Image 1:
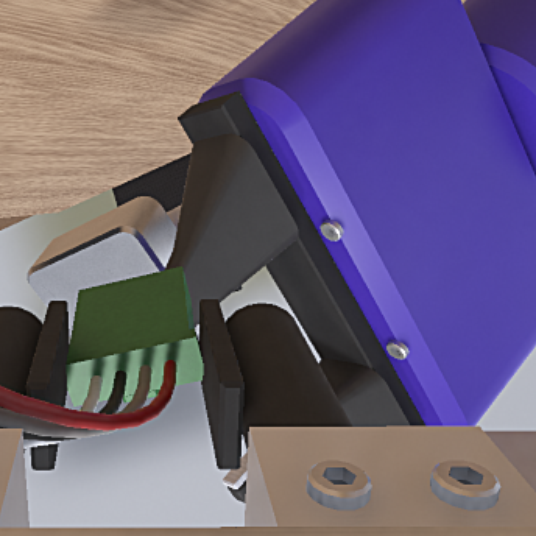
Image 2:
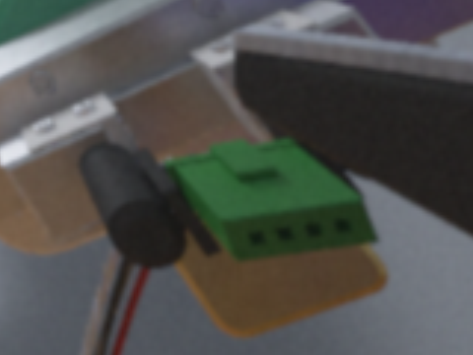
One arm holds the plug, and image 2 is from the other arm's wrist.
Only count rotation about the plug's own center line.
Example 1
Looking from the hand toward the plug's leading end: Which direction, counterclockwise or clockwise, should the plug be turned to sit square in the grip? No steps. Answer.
clockwise
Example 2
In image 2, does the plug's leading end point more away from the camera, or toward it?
toward
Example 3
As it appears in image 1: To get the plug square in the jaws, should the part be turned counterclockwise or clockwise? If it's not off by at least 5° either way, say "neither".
clockwise
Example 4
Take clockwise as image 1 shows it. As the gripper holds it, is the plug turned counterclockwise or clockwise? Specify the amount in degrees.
counterclockwise, 14°
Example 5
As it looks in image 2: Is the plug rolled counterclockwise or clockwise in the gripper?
clockwise
